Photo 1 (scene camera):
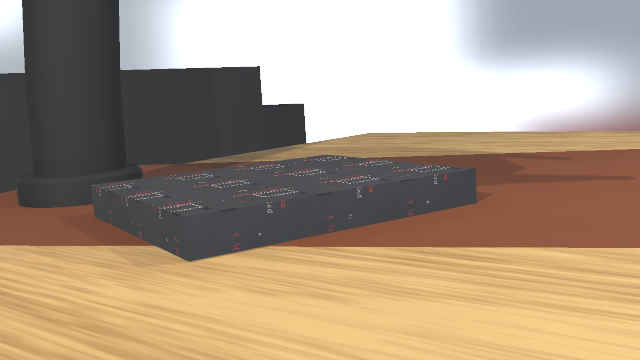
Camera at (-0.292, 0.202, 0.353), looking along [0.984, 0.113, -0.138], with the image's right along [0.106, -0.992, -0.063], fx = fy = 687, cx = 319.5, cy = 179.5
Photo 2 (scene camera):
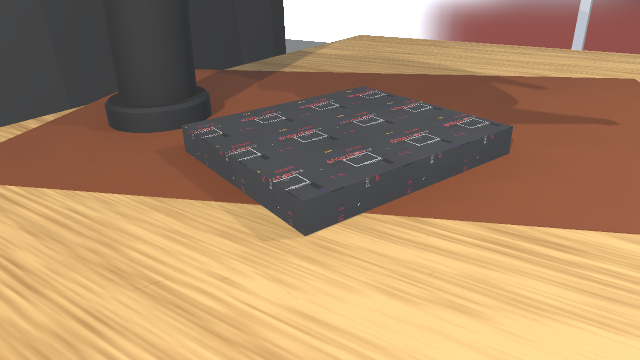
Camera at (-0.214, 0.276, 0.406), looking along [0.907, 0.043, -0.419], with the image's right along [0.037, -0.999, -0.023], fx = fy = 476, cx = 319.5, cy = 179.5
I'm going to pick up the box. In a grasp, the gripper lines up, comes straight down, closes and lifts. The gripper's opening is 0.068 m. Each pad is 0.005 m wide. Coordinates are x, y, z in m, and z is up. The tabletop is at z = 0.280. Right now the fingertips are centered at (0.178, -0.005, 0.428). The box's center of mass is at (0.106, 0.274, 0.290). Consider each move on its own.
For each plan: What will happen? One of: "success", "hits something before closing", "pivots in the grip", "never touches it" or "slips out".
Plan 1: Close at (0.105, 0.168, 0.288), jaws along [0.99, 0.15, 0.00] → slips out
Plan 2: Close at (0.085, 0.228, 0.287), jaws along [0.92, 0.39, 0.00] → hits something before closing
